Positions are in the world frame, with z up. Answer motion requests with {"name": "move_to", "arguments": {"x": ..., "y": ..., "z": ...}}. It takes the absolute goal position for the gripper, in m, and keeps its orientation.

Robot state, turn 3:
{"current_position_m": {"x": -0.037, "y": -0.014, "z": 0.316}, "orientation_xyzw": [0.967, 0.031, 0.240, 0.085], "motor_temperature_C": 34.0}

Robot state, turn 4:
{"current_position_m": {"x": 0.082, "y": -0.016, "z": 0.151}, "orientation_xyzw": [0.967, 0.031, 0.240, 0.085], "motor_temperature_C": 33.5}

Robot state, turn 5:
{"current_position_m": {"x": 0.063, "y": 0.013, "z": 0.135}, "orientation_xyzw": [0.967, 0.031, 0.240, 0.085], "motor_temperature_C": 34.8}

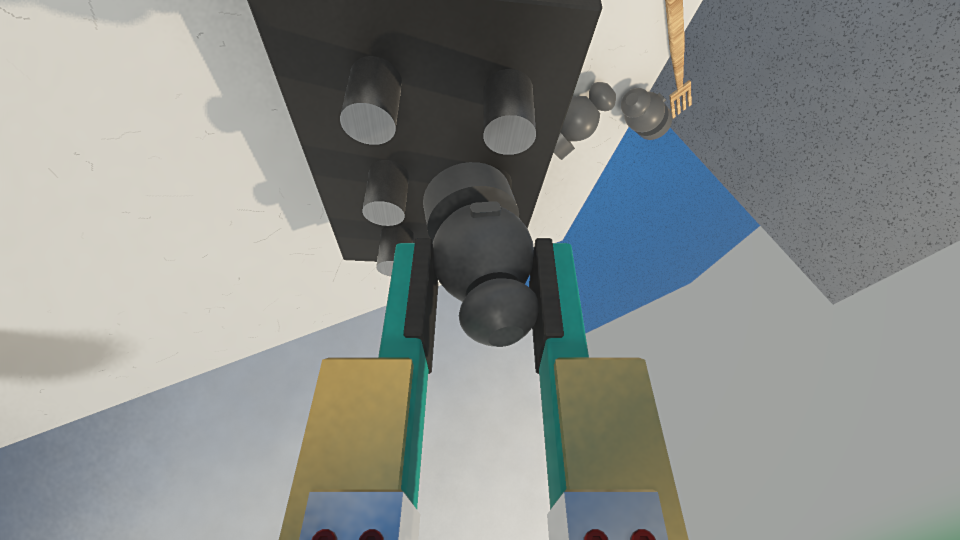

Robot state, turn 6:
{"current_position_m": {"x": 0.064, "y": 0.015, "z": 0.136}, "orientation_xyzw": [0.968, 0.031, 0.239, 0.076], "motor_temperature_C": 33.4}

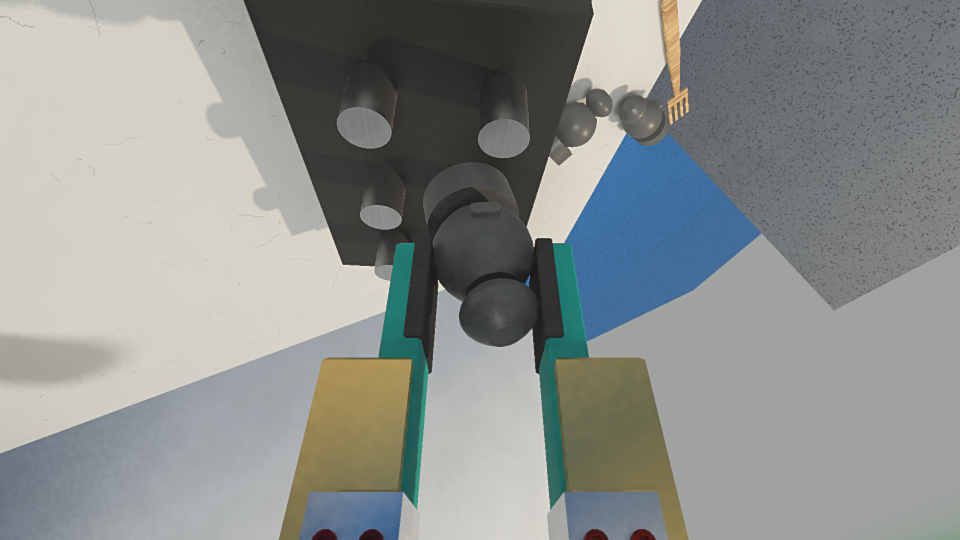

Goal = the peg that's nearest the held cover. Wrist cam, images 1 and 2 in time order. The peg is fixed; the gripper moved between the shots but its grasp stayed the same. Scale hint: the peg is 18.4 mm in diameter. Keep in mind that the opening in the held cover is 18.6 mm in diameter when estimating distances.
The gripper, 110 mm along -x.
{"name": "move_to", "arguments": {"x": -0.046, "y": 0.015, "z": 0.136}}
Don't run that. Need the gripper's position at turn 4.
{"x": 0.082, "y": -0.016, "z": 0.151}
